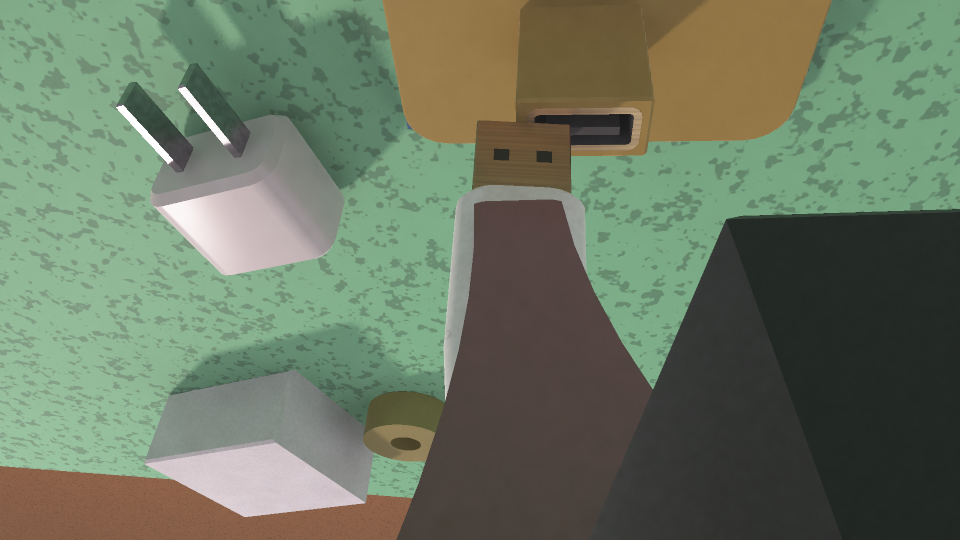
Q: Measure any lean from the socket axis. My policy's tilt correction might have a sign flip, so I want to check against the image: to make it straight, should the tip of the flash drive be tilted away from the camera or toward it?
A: The tip should be tilted away from the camera.
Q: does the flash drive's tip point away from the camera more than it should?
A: no
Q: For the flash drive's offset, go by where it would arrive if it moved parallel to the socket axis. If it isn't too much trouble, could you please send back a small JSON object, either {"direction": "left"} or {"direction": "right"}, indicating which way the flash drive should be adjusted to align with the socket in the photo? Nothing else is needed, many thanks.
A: {"direction": "right"}
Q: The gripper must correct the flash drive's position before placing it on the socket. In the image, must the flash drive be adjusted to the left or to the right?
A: To the right
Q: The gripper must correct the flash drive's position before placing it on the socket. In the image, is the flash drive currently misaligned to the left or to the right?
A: To the left
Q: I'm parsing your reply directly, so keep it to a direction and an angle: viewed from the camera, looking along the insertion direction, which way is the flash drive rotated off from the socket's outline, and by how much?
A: clockwise 5°
